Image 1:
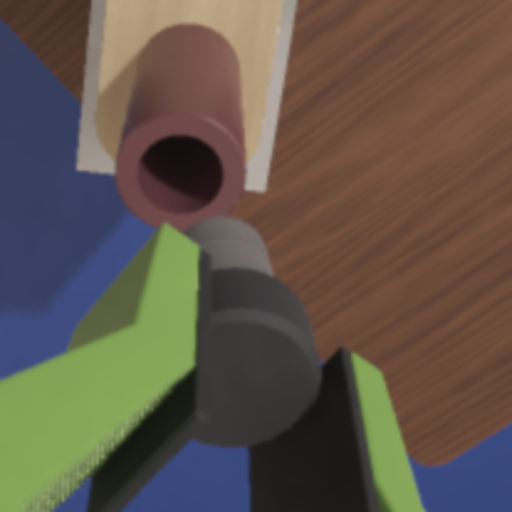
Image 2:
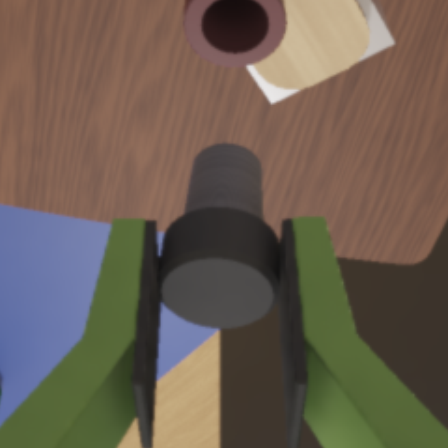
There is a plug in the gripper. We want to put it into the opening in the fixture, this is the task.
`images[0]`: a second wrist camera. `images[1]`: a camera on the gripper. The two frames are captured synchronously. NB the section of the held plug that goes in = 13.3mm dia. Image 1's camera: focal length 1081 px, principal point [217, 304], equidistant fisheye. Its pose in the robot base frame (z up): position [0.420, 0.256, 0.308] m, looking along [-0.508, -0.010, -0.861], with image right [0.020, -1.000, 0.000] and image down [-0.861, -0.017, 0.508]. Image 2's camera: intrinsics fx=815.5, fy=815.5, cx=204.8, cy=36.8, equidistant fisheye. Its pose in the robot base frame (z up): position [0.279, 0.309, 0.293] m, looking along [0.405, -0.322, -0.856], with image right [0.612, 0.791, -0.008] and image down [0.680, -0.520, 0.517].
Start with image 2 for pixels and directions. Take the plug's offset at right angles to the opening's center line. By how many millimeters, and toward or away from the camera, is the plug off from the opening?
7.4 mm away from the camera.
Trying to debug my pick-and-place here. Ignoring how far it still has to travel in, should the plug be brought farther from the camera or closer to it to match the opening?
Closer
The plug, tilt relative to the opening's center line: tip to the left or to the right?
right
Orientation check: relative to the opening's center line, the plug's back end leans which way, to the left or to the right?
left
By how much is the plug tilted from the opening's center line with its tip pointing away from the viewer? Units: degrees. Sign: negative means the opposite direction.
-1
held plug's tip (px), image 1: [219, 258]
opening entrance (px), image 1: [180, 174]
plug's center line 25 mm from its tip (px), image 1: [234, 368]
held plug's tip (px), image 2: [227, 169]
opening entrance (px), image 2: [235, 24]
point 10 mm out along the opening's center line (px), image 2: [236, 50]
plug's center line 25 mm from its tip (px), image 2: [218, 278]
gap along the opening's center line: 37.2 mm
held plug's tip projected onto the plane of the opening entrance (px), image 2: [224, 55]
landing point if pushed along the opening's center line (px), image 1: [219, 149]
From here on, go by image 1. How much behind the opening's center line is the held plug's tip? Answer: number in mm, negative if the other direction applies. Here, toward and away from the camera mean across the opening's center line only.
-4.8
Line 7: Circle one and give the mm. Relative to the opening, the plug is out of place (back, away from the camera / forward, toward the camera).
Forward, toward the camera, 4.8 mm
